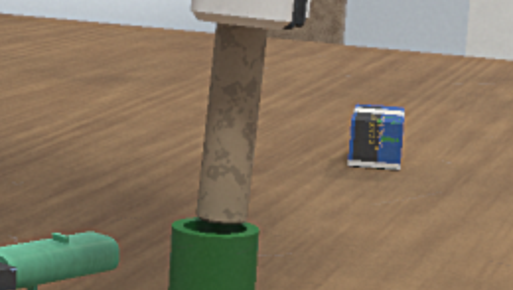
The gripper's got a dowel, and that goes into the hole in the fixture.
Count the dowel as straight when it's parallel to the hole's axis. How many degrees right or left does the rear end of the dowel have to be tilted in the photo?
3° left.
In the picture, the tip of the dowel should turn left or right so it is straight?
right
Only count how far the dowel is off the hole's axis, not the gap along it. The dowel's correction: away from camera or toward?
Toward the camera.
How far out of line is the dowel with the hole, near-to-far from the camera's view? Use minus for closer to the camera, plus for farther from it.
+3.7 mm
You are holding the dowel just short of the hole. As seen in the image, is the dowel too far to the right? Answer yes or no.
Yes
